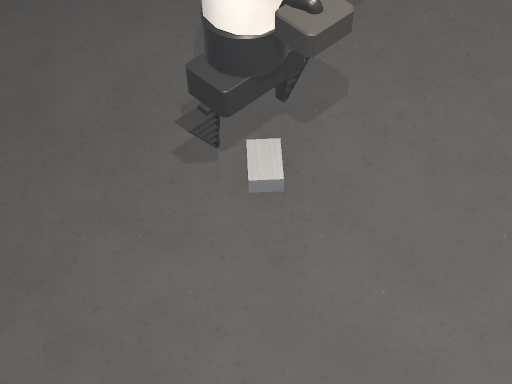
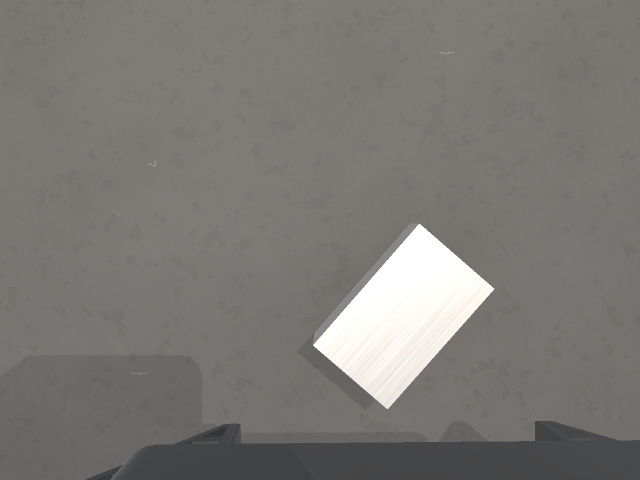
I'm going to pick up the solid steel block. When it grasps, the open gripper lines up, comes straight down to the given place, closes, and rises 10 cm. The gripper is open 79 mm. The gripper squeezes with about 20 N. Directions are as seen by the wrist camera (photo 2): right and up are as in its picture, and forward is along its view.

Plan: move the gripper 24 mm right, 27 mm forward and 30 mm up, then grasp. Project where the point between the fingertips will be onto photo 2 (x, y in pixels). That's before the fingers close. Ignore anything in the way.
(448, 313)

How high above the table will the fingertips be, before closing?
9 mm

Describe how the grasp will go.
A finger hits the solid steel block on the way in.

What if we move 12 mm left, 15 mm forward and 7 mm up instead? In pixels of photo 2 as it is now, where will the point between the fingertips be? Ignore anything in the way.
(339, 397)

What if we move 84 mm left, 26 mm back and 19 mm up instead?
(8, 407)
